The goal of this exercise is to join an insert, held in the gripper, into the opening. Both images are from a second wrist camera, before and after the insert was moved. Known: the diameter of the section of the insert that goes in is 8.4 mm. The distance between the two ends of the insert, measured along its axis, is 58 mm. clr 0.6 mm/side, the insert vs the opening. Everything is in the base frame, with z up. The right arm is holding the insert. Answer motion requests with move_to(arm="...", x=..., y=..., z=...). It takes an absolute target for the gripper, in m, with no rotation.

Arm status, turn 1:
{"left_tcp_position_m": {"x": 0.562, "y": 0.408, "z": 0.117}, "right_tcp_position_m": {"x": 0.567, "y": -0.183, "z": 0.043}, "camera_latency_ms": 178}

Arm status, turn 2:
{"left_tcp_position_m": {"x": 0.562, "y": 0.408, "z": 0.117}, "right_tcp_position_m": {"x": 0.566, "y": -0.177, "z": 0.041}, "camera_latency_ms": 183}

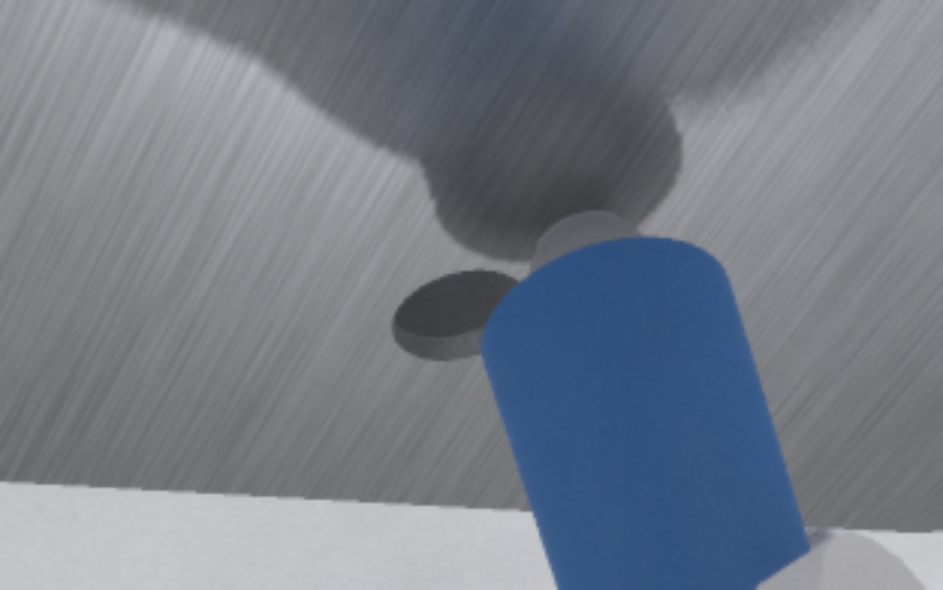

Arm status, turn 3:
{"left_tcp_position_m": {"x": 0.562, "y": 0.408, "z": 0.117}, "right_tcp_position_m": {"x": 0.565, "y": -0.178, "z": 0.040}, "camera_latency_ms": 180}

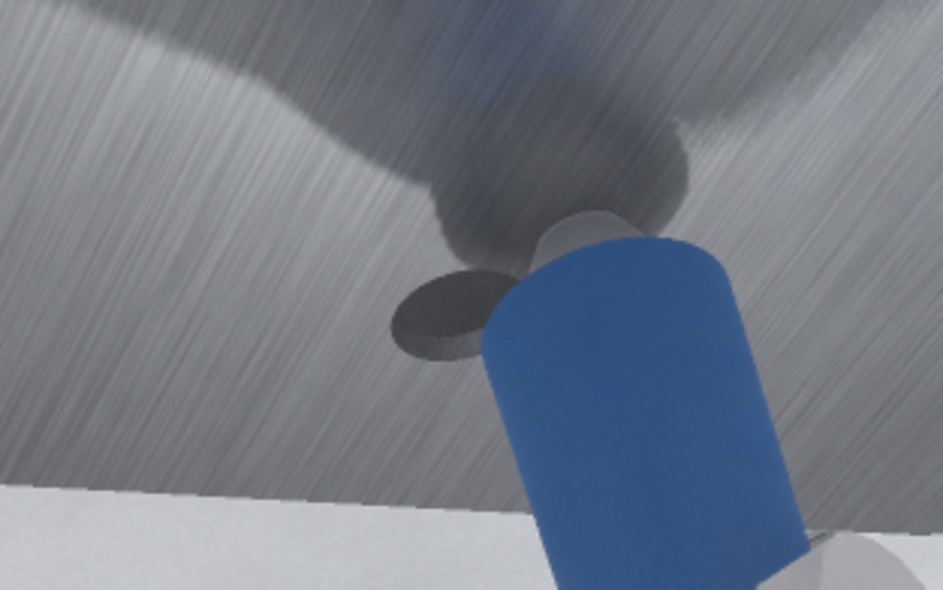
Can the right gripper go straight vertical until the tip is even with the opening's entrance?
move_to(arm="right", x=0.565, y=-0.178, z=0.039)
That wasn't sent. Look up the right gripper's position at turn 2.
{"x": 0.566, "y": -0.177, "z": 0.041}
